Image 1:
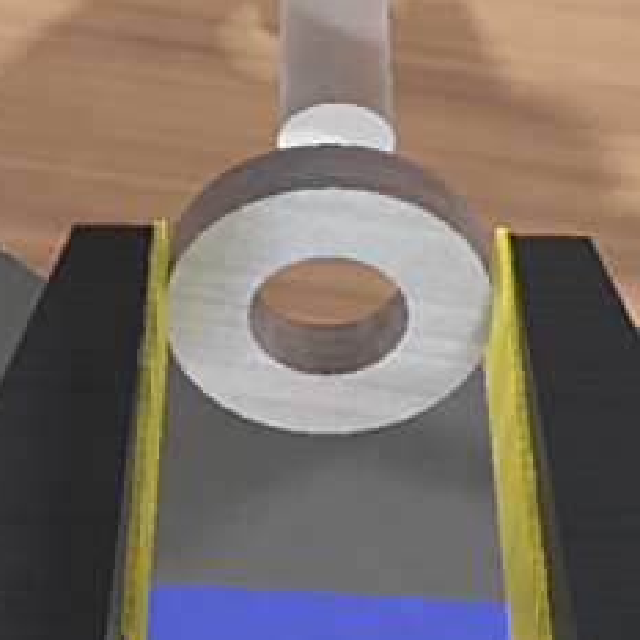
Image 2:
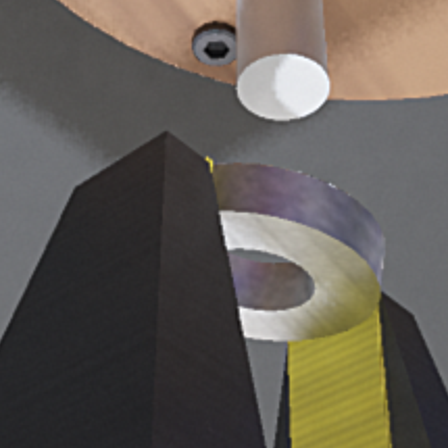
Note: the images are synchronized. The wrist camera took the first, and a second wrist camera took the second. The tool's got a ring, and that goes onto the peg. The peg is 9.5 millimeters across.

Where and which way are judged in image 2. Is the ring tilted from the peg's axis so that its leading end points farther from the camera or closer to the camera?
closer

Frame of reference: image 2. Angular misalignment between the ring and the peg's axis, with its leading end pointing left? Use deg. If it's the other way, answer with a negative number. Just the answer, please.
-9.1

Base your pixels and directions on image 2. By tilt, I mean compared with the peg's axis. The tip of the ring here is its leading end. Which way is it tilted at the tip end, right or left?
right

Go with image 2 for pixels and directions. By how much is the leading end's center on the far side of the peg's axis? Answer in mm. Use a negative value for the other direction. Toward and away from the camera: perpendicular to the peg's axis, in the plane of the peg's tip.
3.5

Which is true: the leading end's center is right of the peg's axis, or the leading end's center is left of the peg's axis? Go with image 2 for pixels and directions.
left

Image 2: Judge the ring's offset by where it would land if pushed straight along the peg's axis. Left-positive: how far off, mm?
2.6 mm

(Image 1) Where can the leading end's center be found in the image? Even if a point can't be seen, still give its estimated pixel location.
(326, 267)

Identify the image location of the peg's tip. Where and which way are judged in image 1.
(336, 143)

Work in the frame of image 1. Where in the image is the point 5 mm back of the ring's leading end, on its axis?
(328, 313)

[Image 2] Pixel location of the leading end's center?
(261, 231)

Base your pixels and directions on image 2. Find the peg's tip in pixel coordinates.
(282, 87)

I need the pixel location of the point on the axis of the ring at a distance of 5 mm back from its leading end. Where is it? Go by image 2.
(254, 277)

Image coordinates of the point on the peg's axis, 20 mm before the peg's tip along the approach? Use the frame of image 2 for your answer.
(289, 240)

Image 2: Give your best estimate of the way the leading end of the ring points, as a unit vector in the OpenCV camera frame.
[0.18, -0.78, 0.60]

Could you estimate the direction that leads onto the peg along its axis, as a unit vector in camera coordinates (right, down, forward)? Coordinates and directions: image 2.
[0.03, -0.70, 0.71]

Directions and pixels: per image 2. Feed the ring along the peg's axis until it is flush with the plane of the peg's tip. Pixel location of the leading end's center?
(259, 112)

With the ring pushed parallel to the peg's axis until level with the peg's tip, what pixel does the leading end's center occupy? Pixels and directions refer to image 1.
(324, 108)

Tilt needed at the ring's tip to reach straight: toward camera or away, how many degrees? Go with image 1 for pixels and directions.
Toward, 11.3°

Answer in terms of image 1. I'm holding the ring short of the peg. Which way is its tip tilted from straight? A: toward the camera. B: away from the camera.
B
